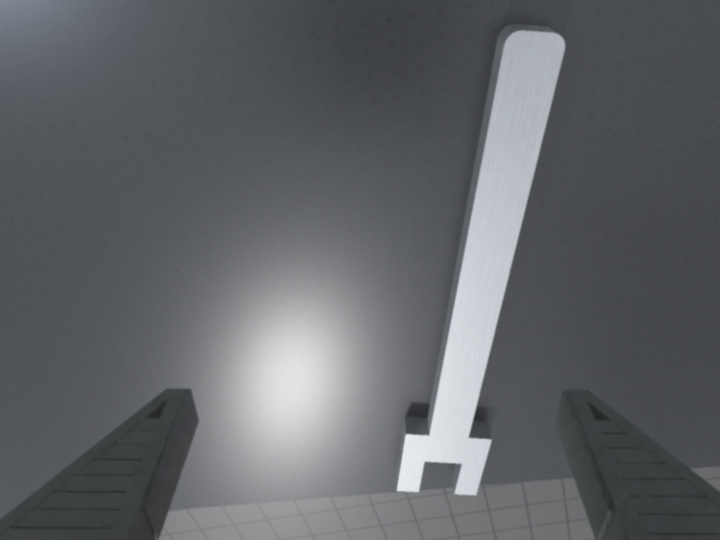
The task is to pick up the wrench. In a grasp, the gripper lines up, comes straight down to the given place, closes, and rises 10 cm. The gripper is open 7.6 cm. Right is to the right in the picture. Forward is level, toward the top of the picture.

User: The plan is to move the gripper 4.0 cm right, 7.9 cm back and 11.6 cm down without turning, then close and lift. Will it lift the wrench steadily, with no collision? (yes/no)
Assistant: yes

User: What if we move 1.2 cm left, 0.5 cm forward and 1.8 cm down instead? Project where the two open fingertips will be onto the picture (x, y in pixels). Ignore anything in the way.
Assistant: (160, 333) and (487, 333)

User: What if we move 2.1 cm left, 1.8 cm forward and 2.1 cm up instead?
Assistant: (15, 420) and (481, 422)

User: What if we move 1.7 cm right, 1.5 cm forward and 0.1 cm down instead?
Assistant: (271, 349) and (662, 349)
